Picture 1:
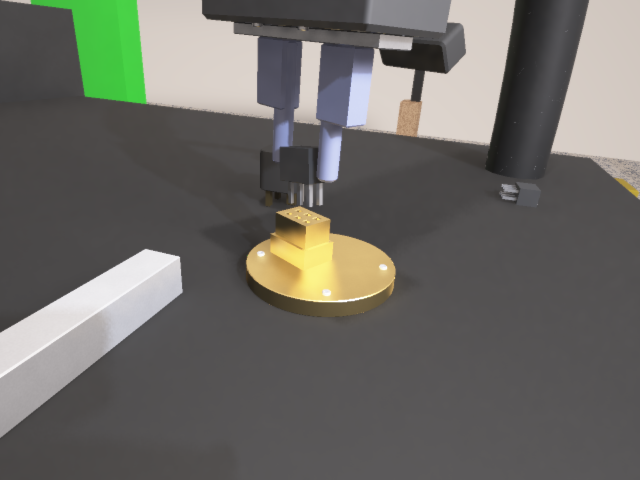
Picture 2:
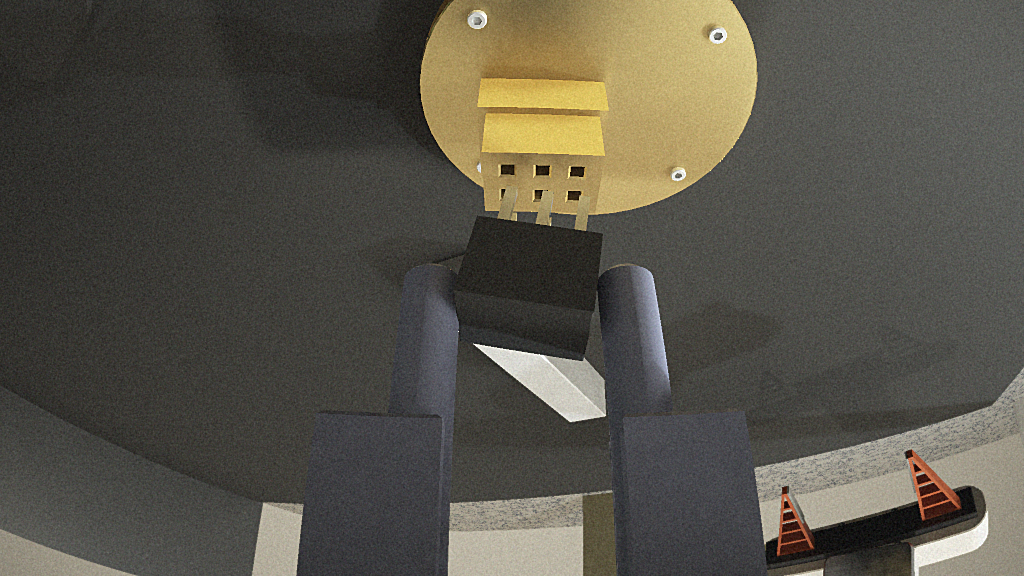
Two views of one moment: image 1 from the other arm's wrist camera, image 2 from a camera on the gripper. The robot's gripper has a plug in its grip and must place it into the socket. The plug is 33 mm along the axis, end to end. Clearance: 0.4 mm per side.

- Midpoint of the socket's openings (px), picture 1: (302, 215)
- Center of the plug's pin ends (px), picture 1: (305, 203)
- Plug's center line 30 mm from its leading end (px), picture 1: (304, 151)
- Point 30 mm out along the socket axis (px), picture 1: (305, 166)
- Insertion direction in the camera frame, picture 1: [-0.07, 0.91, 0.41]
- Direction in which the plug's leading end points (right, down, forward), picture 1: [0.00, 0.96, 0.26]
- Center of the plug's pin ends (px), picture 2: (547, 208)
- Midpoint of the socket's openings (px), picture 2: (541, 184)
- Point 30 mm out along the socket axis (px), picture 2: (541, 290)
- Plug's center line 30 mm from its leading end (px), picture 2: (524, 317)
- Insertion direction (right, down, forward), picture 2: [0.03, -0.82, 0.57]
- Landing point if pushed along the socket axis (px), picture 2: (546, 183)
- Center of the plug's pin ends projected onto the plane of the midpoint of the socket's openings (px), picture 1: (304, 216)
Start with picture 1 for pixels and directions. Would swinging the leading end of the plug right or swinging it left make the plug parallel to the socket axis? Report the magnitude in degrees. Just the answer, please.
Left, 4°
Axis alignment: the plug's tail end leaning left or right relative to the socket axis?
Left
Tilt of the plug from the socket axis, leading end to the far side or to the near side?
Near side
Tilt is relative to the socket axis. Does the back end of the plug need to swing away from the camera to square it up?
No
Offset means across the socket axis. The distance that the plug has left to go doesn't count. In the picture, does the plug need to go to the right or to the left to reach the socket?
It needs to go to the left.
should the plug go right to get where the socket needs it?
no
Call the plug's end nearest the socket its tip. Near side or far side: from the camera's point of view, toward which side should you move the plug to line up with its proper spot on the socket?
Far side
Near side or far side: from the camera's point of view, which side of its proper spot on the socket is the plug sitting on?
Near side
